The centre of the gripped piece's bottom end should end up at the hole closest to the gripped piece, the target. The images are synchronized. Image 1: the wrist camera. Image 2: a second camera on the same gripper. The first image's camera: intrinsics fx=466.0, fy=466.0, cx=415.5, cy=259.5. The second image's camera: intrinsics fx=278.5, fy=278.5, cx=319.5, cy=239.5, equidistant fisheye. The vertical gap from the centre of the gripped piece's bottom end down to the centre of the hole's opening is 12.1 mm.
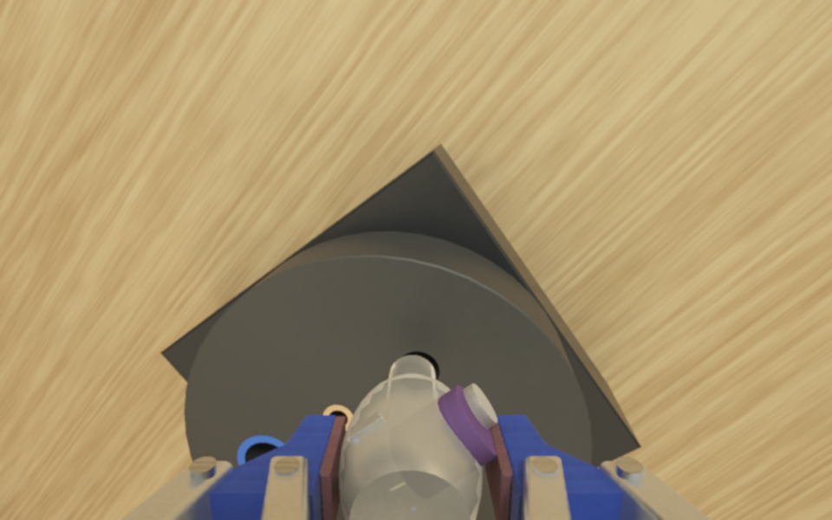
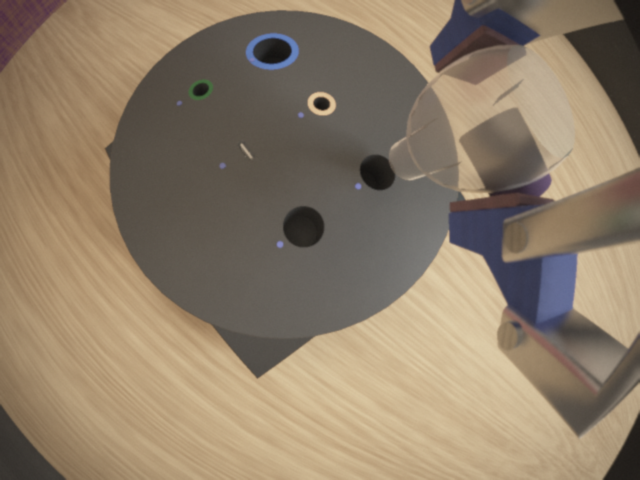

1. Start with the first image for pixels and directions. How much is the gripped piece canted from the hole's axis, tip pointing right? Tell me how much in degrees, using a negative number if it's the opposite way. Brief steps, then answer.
Tip at (412, 375)
50 mm back along its center line: (410, 504)
If it were straight, that would be at (382, 514)
The difference has a component of 25.1 px right
At about 5.35 px/mm, that's 25.1 / 5.35 = 4.7 mm
Its back end leans asin(4.7 / 50) = 5° that way, so its tip points left
=> -5

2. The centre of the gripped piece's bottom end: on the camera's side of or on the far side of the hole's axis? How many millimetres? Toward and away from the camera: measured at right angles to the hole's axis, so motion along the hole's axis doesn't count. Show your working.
The first image: tip at (412, 375), hole at (418, 370)
The second image: tip at (406, 160), hole at (377, 172)
Let g be the gap along the axis, d the offset away from the first image's camera, and s the offset to the right in the first image
s ≈ -1.5 mm
In the first image it looks 1.5 mm out along the axis: 0.51 g + 0.86 d + 0.01 s = 1.5
In the second image it looks 9.6 mm out along the axis: 0.46 g - 0.55 d - 0.69 s = 9.6
Solving: g = 12.1 mm, d = -5.4 mm
=> 5.4 mm to the camera's side

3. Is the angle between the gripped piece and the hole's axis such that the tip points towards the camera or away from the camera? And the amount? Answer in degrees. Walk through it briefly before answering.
Tip at (412, 375)
50 mm back along its center line: (410, 504)
If it were straight, that would be at (382, 514)
The difference has a component of 15.0 px towards the camera
At about 4.22 px/mm, that's 15.0 / 4.22 = 3.6 mm
Its back end leans asin(3.6 / 50) = 4° that way, so its tip points away from the camera
=> 4 degrees away
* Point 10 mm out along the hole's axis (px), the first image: (414, 388)
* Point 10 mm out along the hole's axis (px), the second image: (388, 162)
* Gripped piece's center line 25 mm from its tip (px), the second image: (452, 139)
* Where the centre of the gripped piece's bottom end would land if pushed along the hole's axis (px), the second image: (391, 171)
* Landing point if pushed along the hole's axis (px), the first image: (416, 355)
